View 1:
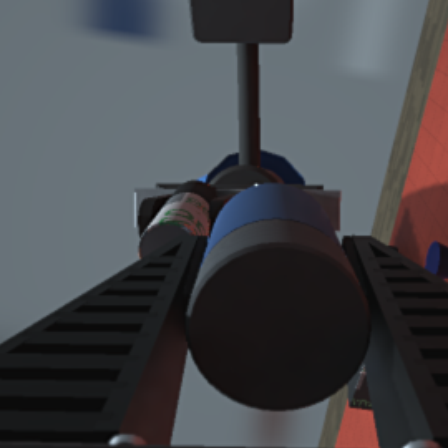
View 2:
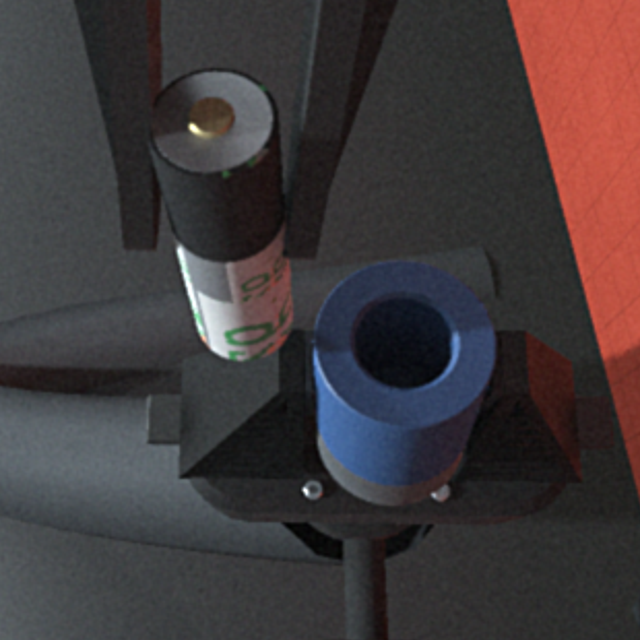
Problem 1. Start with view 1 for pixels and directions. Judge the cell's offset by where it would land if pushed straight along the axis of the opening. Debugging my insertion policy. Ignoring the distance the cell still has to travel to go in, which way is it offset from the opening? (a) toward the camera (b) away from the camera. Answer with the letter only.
b

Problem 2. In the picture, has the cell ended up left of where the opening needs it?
Yes

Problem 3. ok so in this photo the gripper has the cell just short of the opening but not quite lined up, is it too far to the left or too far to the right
too far to the left

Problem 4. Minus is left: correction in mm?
28.4 mm
